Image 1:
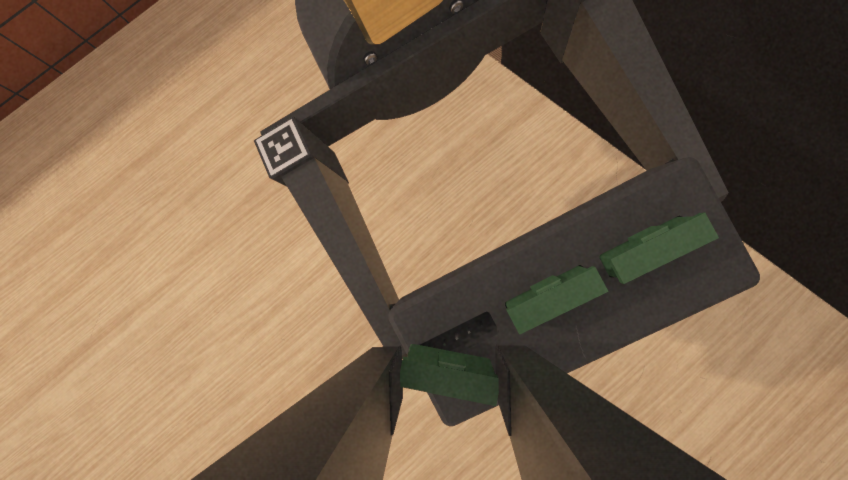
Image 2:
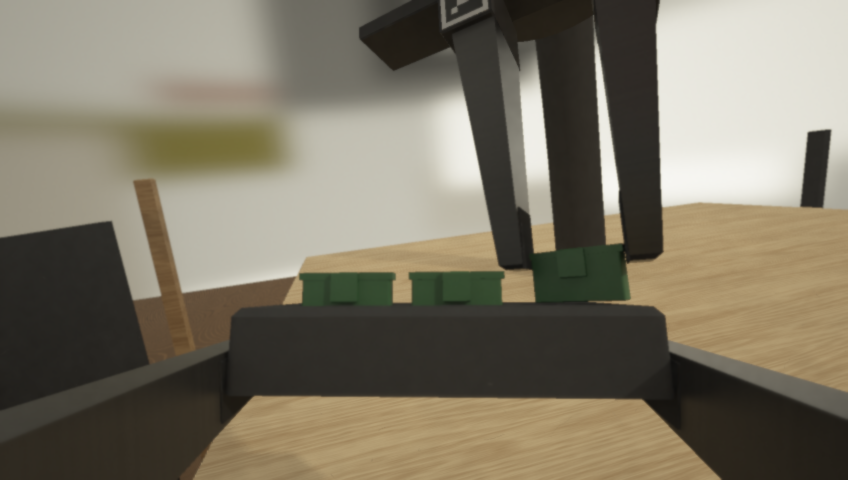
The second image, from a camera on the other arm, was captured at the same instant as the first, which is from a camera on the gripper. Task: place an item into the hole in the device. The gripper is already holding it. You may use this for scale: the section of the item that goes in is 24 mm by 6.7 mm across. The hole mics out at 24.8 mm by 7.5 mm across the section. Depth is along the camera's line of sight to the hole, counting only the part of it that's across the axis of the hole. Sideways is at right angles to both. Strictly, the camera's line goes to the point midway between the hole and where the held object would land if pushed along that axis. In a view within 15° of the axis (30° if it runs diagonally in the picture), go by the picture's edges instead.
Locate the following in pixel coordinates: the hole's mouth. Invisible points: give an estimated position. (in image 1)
(456, 340)

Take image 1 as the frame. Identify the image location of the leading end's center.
(448, 361)

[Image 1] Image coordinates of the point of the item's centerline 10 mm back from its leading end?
(448, 375)

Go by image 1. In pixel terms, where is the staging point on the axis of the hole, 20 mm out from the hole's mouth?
(456, 366)

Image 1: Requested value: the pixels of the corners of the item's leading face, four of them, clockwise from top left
(410, 343), (490, 358), (486, 380), (406, 364)

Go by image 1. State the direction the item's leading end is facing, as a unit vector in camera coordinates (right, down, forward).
[0.06, -0.01, 1.00]

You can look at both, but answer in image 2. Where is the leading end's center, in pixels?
(580, 301)

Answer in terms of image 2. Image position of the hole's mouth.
(567, 304)

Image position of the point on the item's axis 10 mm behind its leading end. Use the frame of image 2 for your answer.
(576, 265)

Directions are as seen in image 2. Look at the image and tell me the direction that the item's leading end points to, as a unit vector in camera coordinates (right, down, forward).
[0.05, 0.99, -0.15]

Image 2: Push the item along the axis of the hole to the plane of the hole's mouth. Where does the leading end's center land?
(580, 303)

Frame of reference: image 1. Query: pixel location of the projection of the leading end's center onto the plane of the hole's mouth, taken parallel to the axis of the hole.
(448, 361)

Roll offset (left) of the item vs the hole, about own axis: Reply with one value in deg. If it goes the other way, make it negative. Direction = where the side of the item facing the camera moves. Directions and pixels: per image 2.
38

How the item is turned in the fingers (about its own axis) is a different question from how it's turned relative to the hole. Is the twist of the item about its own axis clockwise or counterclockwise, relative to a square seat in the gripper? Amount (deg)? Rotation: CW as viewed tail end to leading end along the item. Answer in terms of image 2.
11° clockwise

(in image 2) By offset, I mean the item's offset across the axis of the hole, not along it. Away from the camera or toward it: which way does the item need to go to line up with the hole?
toward

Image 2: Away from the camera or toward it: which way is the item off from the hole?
away

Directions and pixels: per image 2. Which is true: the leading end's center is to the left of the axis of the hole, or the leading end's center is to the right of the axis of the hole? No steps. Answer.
right

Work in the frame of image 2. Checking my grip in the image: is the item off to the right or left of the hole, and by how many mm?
Right, 3.3 mm

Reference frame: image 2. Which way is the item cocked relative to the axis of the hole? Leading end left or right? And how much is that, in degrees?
2° right
